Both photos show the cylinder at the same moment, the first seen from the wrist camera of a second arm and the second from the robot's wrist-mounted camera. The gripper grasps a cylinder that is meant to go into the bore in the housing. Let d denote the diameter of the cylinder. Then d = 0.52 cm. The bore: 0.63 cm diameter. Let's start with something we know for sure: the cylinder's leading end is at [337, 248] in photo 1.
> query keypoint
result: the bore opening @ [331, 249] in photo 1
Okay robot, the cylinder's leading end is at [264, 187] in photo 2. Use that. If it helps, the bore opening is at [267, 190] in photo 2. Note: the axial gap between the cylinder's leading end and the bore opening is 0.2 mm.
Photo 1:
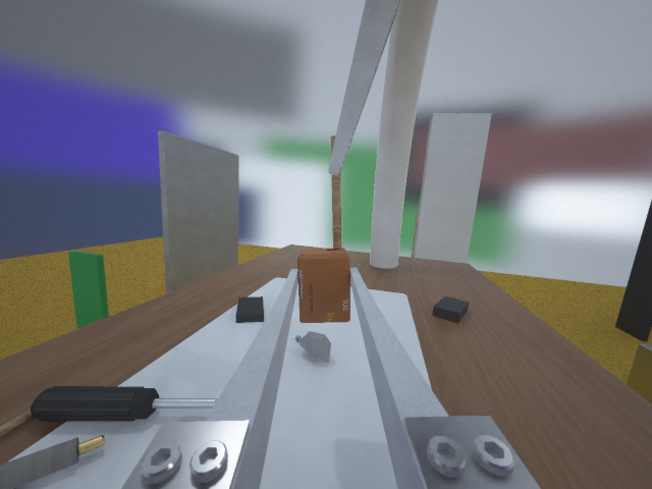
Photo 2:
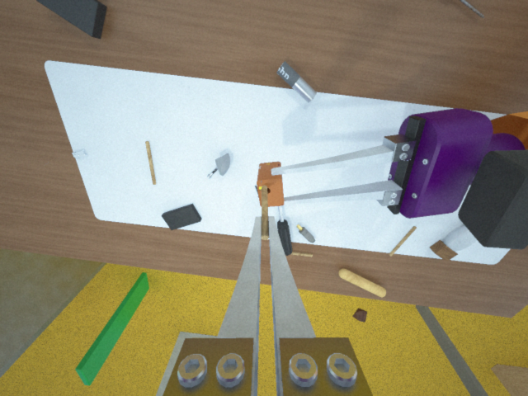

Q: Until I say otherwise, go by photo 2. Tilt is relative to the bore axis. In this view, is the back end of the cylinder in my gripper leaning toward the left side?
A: No

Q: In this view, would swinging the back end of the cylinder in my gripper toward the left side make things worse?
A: No

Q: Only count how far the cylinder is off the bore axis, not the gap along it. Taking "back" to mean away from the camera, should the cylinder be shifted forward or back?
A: back

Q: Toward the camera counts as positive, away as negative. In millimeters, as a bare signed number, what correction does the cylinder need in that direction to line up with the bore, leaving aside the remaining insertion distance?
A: -3.5
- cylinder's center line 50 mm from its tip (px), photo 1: [335, 163]
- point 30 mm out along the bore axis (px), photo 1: [330, 199]
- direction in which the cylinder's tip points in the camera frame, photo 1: [0.03, 0.97, 0.22]
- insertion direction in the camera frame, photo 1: [0.02, 0.98, 0.18]
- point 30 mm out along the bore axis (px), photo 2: [266, 210]
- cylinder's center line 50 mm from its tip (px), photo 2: [264, 223]
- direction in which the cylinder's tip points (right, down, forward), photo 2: [0.00, -0.56, 0.83]
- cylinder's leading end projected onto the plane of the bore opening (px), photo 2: [264, 187]
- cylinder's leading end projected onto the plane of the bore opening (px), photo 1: [337, 249]

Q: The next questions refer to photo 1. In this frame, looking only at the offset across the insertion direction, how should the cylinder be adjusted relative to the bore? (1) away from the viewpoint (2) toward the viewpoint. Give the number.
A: 2

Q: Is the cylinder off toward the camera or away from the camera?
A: away from the camera

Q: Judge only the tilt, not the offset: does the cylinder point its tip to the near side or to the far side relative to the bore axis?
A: far side
